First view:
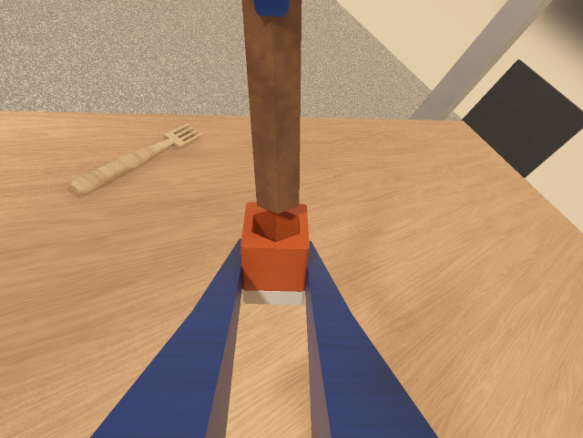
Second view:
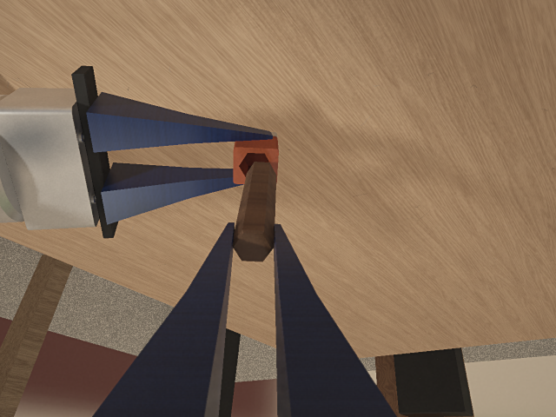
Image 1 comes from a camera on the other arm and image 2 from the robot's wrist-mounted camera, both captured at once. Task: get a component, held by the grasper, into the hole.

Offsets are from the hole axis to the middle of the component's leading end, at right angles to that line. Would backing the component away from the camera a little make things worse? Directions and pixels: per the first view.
Yes

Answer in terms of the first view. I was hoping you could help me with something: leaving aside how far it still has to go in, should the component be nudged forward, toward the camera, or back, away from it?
forward

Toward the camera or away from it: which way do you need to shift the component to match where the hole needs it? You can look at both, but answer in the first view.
Toward

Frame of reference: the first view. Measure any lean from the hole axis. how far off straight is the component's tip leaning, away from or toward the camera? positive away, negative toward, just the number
+3°

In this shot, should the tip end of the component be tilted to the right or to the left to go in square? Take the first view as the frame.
It should be tilted to the left.
